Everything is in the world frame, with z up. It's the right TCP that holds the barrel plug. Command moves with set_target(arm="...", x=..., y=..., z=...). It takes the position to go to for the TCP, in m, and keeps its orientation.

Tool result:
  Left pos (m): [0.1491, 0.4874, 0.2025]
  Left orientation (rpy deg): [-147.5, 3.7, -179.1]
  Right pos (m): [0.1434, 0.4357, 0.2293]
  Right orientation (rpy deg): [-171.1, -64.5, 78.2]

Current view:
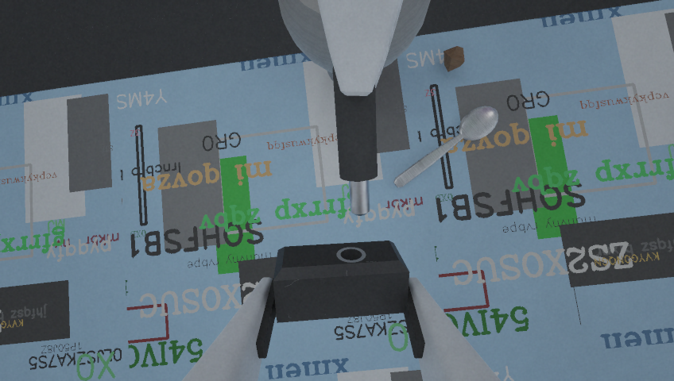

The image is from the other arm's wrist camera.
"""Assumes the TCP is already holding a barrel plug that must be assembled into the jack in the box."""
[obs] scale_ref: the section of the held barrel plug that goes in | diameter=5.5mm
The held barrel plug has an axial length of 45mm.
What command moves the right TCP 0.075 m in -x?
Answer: set_target(arm="right", x=0.0684, y=0.4357, z=0.2293)
